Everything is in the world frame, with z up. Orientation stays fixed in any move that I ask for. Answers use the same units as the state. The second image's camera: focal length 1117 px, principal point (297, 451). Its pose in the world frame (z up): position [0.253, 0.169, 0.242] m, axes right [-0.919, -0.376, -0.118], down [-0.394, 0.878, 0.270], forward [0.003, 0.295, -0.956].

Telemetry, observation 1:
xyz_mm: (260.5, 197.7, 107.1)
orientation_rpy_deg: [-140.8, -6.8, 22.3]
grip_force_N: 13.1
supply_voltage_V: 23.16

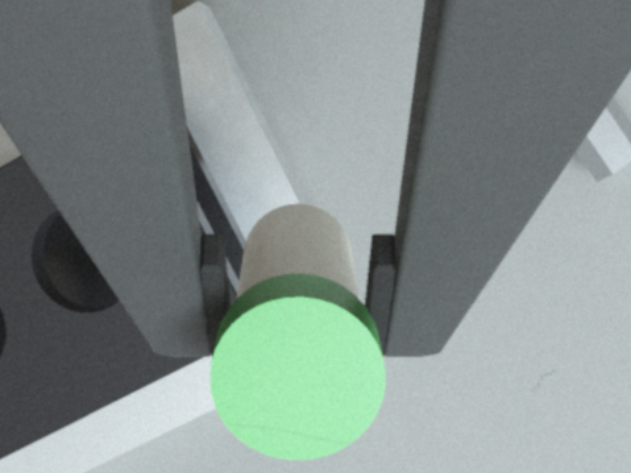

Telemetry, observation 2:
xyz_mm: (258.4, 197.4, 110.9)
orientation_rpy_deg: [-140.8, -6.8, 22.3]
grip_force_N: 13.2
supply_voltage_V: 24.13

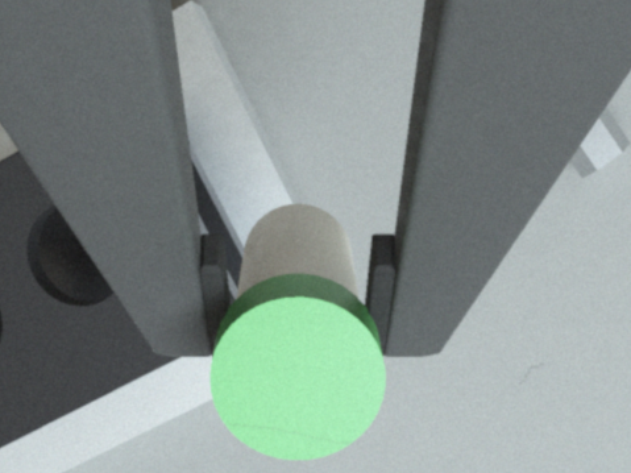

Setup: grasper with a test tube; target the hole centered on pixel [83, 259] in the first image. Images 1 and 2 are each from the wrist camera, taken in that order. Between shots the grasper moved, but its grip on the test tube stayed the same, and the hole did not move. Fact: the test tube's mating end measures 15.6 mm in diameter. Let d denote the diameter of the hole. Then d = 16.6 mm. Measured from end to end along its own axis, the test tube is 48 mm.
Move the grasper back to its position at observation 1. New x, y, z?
(260.5, 197.7, 107.1)
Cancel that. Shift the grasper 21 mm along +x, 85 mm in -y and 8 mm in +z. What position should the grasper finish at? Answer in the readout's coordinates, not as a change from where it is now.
(279.4, 112.4, 118.9)
